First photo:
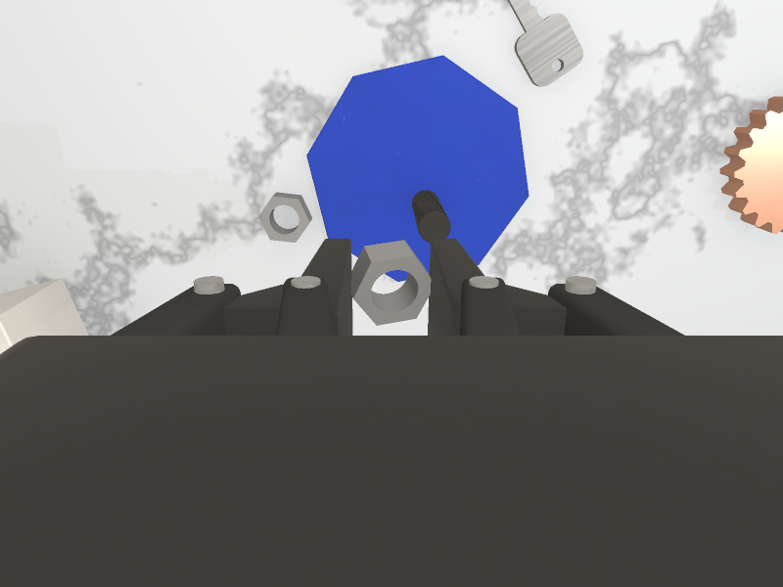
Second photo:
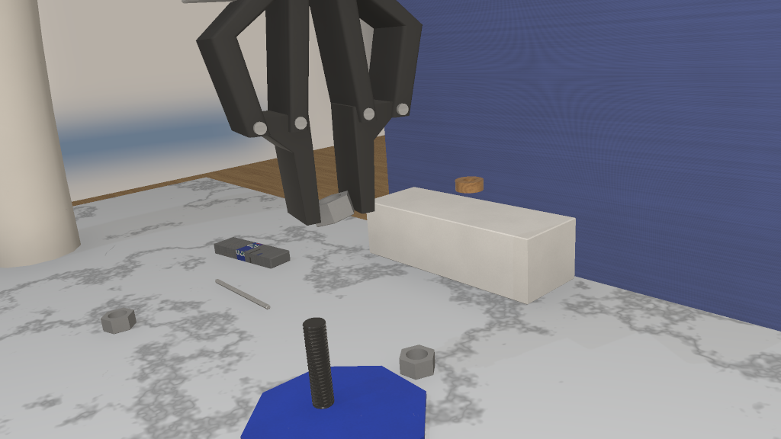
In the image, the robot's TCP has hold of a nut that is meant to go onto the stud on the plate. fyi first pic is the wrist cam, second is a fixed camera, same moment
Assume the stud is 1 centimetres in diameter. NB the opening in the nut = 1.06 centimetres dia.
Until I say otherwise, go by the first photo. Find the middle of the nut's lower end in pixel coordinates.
(386, 273)
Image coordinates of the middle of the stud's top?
(434, 228)
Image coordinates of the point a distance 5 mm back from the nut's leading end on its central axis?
(391, 284)
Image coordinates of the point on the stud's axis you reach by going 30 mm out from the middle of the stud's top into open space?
(444, 255)
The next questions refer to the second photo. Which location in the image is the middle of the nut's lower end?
(336, 218)
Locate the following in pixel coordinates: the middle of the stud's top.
(314, 322)
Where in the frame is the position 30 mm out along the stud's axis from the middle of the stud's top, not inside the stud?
(306, 255)
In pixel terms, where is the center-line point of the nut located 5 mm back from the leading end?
(331, 207)
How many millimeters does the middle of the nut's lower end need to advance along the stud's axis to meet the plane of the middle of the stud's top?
42.5 mm
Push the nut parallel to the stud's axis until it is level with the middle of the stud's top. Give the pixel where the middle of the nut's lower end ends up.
(345, 312)
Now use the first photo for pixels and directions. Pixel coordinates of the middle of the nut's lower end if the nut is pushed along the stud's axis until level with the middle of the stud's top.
(385, 230)
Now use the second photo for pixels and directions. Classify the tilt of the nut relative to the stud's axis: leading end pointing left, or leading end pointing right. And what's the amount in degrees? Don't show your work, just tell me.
Right, 15°
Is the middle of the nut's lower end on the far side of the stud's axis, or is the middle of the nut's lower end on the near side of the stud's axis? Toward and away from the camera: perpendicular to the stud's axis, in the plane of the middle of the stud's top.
Far side
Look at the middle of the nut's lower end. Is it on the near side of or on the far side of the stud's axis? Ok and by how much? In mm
Far side, 5.7 mm
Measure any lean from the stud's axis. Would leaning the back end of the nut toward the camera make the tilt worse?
No
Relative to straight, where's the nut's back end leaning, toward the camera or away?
It's leaning away from the camera.
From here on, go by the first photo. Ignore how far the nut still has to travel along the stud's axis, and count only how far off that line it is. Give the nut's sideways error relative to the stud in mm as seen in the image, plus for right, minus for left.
-14.8 mm
